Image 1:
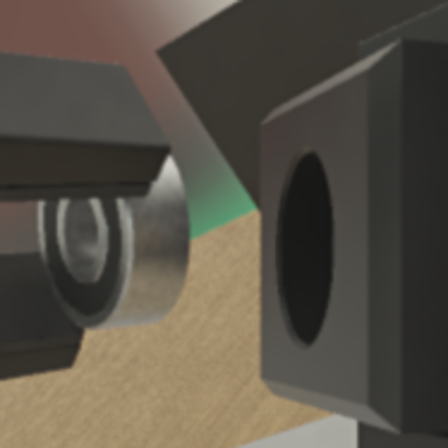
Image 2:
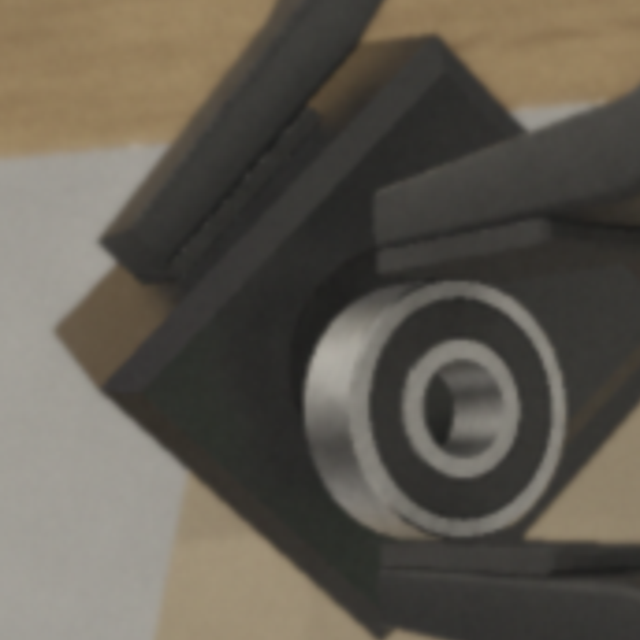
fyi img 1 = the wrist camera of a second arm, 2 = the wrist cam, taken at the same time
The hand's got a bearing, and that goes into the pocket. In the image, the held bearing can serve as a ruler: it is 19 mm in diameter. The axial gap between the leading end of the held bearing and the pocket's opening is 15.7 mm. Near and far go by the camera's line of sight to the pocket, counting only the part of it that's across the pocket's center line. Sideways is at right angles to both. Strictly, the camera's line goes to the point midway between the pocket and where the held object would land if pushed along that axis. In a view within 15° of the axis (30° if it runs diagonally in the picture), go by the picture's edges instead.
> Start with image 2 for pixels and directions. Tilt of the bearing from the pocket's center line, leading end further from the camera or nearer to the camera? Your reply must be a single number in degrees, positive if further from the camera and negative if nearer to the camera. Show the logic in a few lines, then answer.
Leading end at [415, 411]
10 mm back along its center line: [494, 406]
If it were straight, that would be at [455, 434]
The difference has a component of 24.2 px further from the camera
At about 13.42 px/mm, that's 24.2 / 13.42 = 1.8 mm
Its rear end leans asin(1.8 / 10) = 10° that way, so its leading end points nearer to the camera
So: -10

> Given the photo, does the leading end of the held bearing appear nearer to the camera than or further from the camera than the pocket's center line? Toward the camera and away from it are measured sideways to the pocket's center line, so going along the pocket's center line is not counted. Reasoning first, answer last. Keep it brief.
Image 2: leading end at [415, 411], pocket at [408, 363]
Image 1: leading end at [139, 228], pocket at [302, 248]
Let g be the gap along the axis, d the offset away from image 2's camera, and s the offset downward in image 2
s ≈ 3.1 mm
In image 2 it looks 2.1 mm out along the axis: 0.31 g + 0.95 d - 0.03 s = 2.1
In image 1 it looks 16.1 mm out along the axis: 0.96 g - 0.09 d + 0.27 s = 16.1
Solving: g = 15.6 mm, d = -2.8 mm
So: nearer

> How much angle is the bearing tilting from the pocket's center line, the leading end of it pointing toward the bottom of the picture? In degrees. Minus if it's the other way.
18

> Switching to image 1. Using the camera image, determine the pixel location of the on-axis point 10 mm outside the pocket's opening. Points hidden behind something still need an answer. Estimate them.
[204, 246]

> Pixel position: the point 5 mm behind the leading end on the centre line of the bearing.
[92, 231]

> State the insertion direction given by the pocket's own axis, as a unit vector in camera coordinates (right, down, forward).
[0.93, 0.00, 0.37]

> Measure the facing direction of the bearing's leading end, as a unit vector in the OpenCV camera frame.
[0.75, -0.10, 0.66]

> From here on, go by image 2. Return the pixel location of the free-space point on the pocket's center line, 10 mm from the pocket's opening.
[443, 380]

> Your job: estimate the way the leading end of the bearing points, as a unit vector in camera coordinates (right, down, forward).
[-0.56, 0.01, 0.83]

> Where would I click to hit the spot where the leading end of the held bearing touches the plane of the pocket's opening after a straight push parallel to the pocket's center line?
[362, 381]

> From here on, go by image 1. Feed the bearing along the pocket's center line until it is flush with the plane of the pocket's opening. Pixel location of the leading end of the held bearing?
[292, 232]

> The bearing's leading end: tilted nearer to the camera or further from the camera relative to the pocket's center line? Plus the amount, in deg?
further, 20 deg
